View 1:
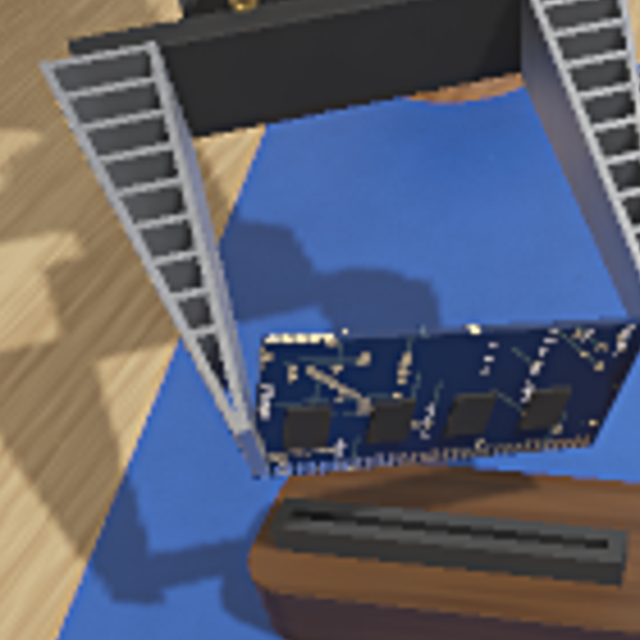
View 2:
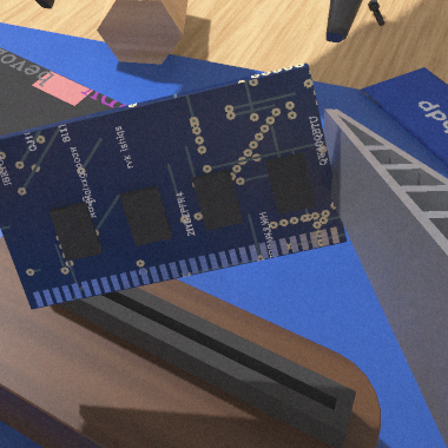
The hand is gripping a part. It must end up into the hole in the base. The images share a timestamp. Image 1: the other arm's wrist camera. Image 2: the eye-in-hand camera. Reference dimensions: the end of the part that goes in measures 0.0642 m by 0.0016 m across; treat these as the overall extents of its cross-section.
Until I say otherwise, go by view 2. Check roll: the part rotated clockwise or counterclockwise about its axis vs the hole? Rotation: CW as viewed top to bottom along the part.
counterclockwise
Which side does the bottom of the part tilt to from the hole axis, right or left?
right
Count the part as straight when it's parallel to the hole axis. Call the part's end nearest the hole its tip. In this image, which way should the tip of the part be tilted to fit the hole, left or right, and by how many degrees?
Left, 16 degrees
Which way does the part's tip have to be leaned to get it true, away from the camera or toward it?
Away
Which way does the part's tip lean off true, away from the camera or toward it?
Toward
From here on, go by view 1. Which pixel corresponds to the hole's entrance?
(446, 528)
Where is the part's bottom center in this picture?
(431, 458)
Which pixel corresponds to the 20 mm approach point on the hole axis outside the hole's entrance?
(430, 456)
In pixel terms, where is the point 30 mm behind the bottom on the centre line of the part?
(461, 358)
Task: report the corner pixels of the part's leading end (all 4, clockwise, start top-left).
(258, 471), (584, 440), (587, 447), (259, 479)
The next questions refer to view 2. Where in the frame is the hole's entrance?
(185, 330)
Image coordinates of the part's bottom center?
(186, 274)
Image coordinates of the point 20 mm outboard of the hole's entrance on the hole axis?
(187, 272)
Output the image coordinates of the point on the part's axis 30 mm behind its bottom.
(146, 141)
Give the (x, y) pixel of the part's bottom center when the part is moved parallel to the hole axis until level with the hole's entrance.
(184, 330)
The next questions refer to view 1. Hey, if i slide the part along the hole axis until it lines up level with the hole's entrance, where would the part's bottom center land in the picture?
(446, 528)
